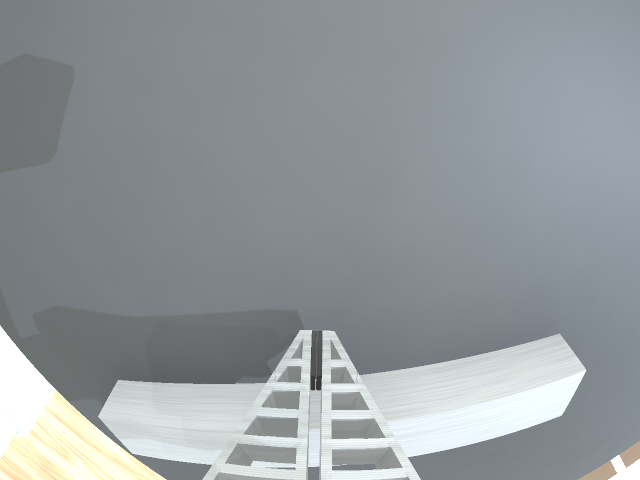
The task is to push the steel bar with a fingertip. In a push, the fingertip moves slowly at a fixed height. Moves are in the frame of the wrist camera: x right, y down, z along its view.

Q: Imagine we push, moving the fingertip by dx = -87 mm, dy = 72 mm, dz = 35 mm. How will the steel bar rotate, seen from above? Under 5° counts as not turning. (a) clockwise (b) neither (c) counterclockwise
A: c

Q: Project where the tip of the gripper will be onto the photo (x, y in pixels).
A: (157, 434)

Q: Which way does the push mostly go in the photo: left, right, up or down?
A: left

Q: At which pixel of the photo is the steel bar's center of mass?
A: (334, 424)

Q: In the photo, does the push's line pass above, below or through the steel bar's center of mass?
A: Above it
